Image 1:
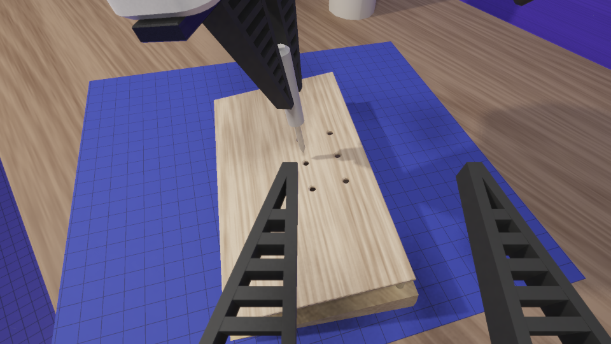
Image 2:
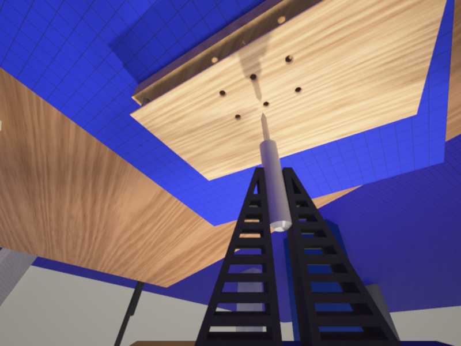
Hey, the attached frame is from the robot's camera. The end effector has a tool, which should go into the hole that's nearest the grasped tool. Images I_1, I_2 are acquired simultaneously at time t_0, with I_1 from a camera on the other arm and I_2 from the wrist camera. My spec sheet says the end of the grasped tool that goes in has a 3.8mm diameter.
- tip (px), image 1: (303, 152)
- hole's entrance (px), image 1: (305, 162)
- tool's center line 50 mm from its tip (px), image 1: (290, 96)
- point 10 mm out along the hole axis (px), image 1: (303, 153)
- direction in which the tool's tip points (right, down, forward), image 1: [0.15, 0.60, 0.79]
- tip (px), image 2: (262, 112)
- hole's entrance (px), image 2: (266, 104)
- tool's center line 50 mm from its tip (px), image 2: (272, 172)
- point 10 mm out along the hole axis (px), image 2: (267, 114)
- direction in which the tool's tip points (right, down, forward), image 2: [-0.01, -0.82, 0.57]
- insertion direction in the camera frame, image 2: [-0.01, -0.82, 0.57]
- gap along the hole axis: 7 mm
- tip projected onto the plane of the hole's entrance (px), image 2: (261, 106)
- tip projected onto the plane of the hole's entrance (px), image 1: (304, 159)
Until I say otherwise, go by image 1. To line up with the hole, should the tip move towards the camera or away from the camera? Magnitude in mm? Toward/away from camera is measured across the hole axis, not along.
towards, 3 mm
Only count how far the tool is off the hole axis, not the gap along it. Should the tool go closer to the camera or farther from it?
Closer
